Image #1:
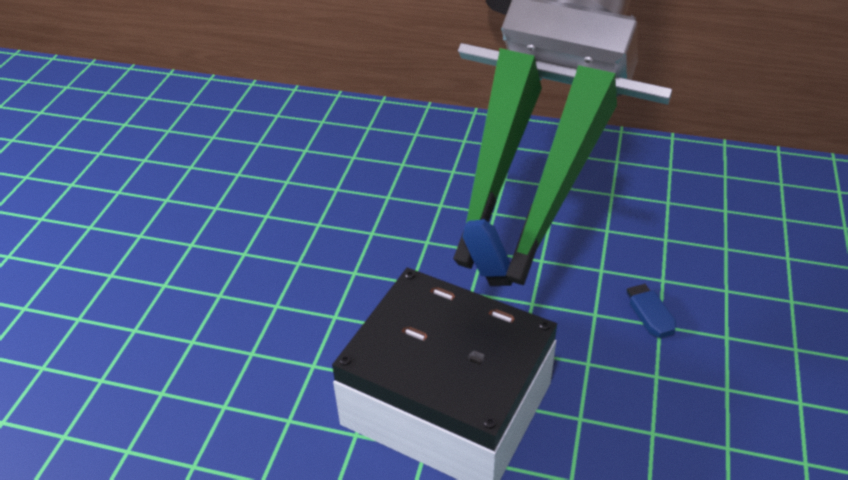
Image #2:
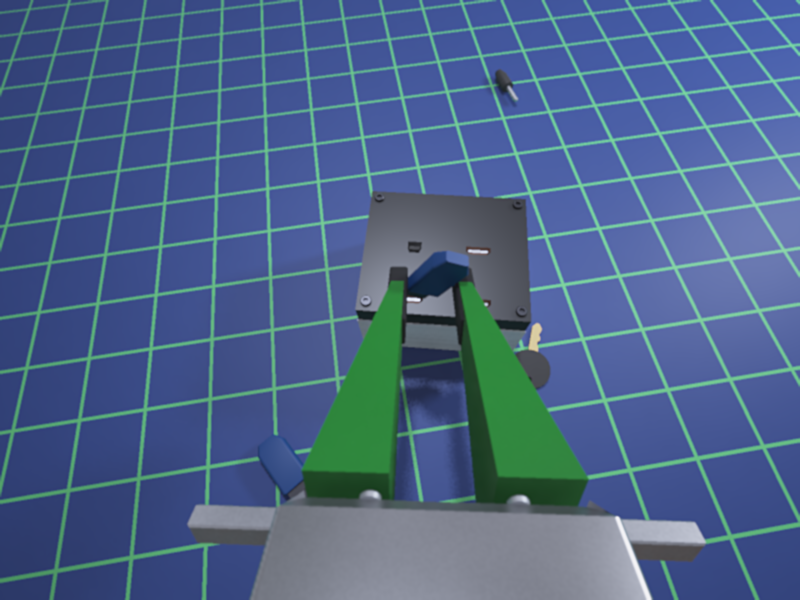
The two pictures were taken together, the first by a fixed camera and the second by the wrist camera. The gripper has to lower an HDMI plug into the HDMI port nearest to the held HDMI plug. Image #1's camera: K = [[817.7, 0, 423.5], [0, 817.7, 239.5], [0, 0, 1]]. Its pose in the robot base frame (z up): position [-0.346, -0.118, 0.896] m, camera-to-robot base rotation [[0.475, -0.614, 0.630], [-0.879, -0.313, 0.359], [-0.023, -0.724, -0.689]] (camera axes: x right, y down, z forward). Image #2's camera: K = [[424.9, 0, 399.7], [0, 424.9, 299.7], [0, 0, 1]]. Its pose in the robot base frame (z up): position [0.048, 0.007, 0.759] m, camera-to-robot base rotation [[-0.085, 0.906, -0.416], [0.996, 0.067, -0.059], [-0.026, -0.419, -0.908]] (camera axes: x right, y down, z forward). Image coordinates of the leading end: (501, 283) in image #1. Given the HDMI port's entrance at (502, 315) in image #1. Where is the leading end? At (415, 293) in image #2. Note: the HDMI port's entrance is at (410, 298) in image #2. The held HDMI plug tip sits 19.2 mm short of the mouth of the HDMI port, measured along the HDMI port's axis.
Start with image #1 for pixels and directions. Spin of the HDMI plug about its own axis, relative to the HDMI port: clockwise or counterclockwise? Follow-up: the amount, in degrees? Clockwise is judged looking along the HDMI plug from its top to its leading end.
Counterclockwise, 3°

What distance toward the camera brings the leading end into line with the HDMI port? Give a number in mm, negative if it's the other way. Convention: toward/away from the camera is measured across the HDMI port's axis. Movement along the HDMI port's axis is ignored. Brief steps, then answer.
Image #1: leading end at (501, 283), HDMI port at (502, 315)
Image #2: leading end at (415, 293), HDMI port at (410, 298)
Let g be the gap along the axis, d the offset away from image #1's camera, and s the offset to the right in image #1
s ≈ -1.2 mm
In image #1 it looks 17.6 mm out along the axis: 0.66 g + 0.75 d = 17.6
In image #2 it looks 2.8 mm out along the axis: 0.42 g - 0.87 d - 0.26 s = 2.8
Solving: g = 19.3 mm, d = 6.5 mm
Answer: 6.5

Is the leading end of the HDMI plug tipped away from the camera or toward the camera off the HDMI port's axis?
Toward

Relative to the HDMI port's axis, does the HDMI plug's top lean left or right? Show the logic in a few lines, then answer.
Leading end at (501, 283)
30 mm back along its center line: (483, 241)
If it were straight, that would be at (504, 245)
The difference has a component of 21.5 px left
At about 1.84 px/mm, that's 21.5 / 1.84 = 11.7 mm
Its top leans asin(11.7 / 30) = 23° that way, so its leading end points right
Answer: Left
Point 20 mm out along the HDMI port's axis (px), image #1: (503, 291)
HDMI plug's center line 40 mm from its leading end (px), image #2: (454, 261)
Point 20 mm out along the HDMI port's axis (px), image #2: (410, 282)
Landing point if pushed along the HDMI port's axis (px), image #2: (415, 308)
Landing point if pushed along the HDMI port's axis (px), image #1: (500, 306)
